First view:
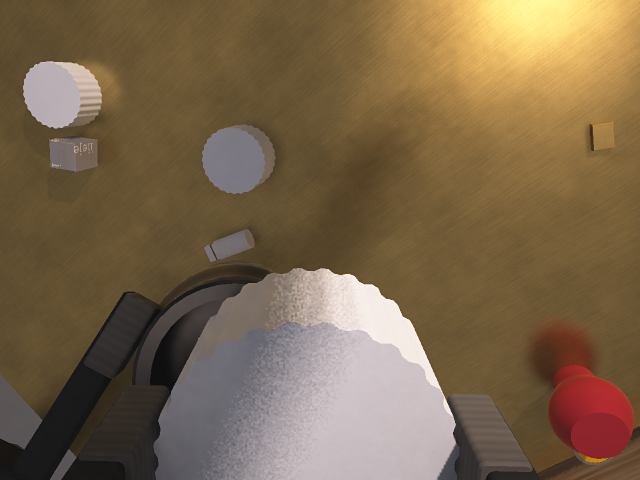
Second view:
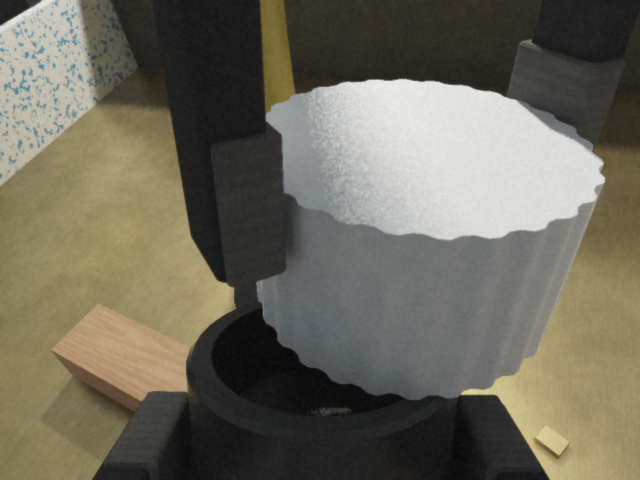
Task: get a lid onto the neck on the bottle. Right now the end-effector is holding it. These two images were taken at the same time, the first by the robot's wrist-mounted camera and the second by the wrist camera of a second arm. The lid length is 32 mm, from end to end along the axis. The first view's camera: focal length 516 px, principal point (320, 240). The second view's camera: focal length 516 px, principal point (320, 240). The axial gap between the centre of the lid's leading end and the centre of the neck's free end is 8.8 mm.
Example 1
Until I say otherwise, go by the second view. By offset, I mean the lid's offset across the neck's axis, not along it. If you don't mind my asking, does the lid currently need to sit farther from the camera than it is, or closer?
closer
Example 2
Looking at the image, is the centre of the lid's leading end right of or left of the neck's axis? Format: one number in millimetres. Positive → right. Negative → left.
14.4
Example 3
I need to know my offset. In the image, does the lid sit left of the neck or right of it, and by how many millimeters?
Right of it, 14.4 mm
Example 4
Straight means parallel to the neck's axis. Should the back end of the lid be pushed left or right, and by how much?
Left, 2°
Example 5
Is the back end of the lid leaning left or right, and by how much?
Right, 2°
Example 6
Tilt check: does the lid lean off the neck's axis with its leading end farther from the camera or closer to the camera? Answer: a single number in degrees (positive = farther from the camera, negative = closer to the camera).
17
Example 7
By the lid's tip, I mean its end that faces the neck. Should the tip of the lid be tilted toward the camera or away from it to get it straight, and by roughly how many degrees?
Toward the camera, 17°
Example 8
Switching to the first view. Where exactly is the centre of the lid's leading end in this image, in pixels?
(309, 378)
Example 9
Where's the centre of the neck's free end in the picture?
(233, 378)
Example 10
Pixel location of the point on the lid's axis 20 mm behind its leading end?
(307, 426)
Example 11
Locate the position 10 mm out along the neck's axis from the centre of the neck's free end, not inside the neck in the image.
(233, 388)
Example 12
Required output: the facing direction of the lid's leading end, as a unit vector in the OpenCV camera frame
[0.00, -0.24, 0.97]
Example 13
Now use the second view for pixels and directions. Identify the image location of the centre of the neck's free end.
(322, 345)
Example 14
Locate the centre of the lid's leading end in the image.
(398, 281)
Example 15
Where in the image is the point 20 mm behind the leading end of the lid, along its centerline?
(410, 198)
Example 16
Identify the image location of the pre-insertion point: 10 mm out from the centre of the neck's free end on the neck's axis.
(323, 297)
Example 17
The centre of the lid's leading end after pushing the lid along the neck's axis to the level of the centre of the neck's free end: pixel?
(396, 320)
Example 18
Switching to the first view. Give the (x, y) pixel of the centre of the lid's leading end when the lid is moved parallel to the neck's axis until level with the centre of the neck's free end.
(305, 370)
